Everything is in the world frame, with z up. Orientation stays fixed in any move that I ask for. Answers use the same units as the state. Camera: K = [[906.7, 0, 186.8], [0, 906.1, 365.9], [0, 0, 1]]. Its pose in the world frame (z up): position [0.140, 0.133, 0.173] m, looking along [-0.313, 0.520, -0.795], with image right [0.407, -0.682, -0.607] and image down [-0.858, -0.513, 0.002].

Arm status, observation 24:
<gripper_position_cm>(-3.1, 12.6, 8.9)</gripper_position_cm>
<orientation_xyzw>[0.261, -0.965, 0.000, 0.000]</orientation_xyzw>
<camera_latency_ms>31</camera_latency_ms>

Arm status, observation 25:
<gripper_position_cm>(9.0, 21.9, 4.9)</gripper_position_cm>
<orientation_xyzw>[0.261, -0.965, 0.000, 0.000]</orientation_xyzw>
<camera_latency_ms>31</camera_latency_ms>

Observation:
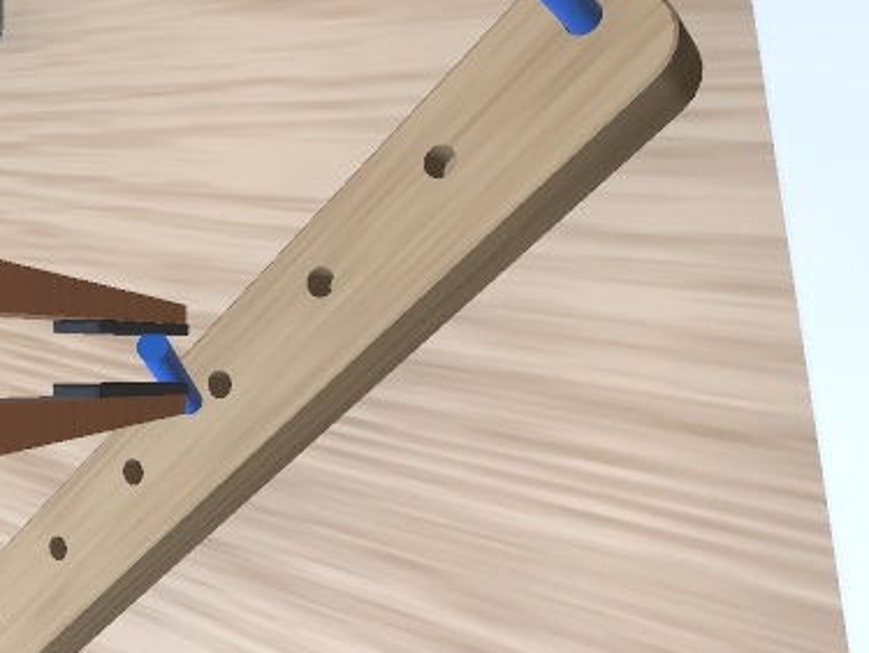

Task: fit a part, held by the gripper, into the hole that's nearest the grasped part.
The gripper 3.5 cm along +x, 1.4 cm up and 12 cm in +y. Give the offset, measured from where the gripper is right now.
(3.5, 12.0, 1.4)

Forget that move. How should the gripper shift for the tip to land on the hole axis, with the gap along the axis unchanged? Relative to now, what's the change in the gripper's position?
(0.3, 0.1, 0.0)
